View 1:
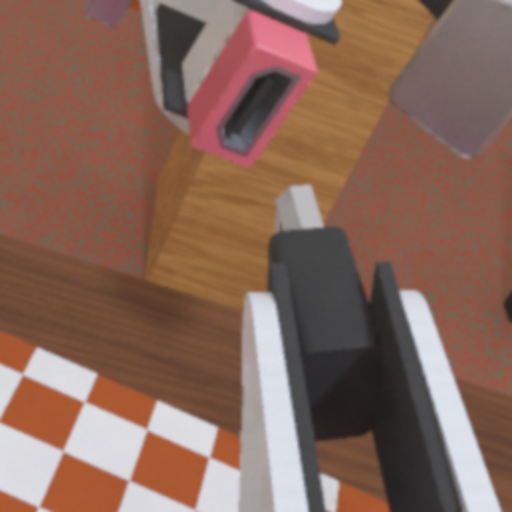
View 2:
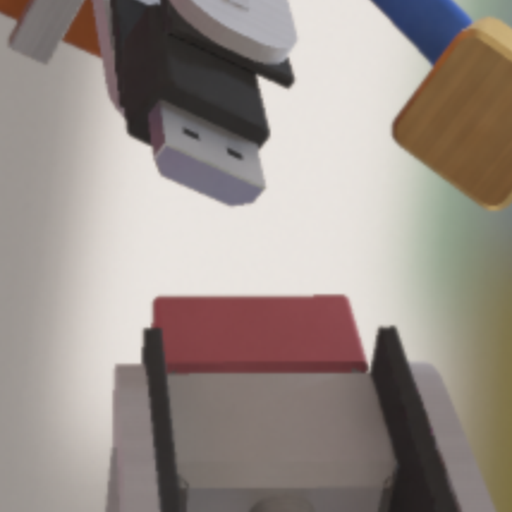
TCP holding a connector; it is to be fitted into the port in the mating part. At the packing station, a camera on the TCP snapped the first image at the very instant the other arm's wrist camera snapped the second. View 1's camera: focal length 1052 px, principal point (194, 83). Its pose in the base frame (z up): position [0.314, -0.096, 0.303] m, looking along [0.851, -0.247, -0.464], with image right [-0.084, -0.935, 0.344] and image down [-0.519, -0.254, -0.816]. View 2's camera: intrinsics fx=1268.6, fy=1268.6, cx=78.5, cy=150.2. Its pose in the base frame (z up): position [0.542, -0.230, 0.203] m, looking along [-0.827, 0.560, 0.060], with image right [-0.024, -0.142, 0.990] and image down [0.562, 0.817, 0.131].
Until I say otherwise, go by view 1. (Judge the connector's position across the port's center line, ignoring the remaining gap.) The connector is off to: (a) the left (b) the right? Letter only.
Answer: b

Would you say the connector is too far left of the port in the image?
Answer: No

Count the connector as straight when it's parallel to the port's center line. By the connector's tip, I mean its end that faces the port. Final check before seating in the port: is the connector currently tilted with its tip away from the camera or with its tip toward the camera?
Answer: It is tilted with its tip 1.8° toward the camera.

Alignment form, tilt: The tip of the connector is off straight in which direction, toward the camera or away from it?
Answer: The tip is off straight by 1.8° toward the camera.

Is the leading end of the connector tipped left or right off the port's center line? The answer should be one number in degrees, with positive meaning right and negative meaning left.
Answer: -1.9

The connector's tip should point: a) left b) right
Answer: b

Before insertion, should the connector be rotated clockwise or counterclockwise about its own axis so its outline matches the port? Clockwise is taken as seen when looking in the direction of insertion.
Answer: Clockwise

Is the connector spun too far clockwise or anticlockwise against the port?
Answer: anticlockwise

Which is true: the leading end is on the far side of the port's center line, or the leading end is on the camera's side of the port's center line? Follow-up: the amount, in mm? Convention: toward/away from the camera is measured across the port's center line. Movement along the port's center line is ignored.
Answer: Far side, 4.7 mm

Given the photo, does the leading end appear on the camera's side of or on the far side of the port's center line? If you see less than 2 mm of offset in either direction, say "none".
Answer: Far side
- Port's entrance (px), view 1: (253, 109)
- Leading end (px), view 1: (291, 224)
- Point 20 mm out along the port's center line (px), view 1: (270, 197)
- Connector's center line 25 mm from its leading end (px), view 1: (331, 374)
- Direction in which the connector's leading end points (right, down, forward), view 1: [-0.11, -0.57, 0.81]
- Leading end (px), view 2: (206, 179)
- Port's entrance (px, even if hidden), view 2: (246, 331)
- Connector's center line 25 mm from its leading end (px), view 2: (187, 61)
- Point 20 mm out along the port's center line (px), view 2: (225, 214)
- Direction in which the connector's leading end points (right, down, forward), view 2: [0.02, 0.60, -0.80]
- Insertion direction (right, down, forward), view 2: [0.02, 0.57, -0.82]
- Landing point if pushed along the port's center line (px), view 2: (227, 299)
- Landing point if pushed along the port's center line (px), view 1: (270, 131)
